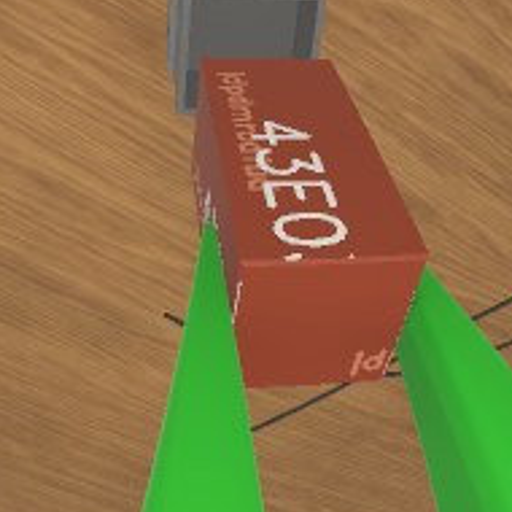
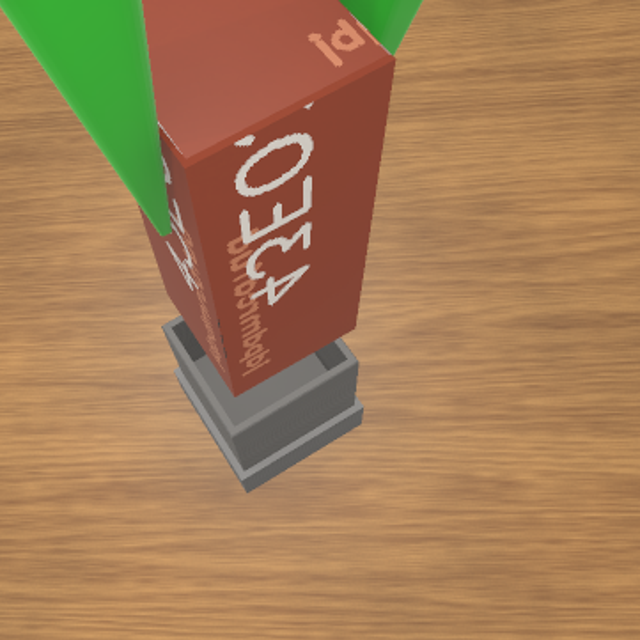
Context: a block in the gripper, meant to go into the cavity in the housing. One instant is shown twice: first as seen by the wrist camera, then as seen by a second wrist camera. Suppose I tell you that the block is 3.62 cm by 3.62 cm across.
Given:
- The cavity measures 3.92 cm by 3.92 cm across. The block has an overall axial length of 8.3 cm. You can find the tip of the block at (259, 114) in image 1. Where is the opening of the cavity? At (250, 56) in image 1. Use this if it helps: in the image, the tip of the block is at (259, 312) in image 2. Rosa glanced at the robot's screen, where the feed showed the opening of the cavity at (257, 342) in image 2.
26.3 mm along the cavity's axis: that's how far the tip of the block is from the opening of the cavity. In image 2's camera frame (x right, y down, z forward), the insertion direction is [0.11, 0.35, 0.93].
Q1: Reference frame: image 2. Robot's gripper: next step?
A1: Move the block 2 mm left and 5 mm to the far side. Then slide it straight in.
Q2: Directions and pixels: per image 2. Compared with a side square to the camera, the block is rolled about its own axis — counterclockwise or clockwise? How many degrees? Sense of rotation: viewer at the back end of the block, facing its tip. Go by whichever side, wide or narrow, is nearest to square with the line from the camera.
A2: 26 degrees counterclockwise
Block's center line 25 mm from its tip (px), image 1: (274, 164)
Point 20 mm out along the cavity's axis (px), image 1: (258, 87)
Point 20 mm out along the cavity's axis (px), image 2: (250, 309)
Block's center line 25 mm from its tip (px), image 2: (253, 256)
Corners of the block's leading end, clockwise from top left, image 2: (171, 296), (280, 236), (351, 329), (236, 395)
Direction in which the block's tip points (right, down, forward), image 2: [0.07, 0.36, 0.93]
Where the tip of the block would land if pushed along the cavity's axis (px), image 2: (266, 356)
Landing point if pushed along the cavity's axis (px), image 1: (248, 72)
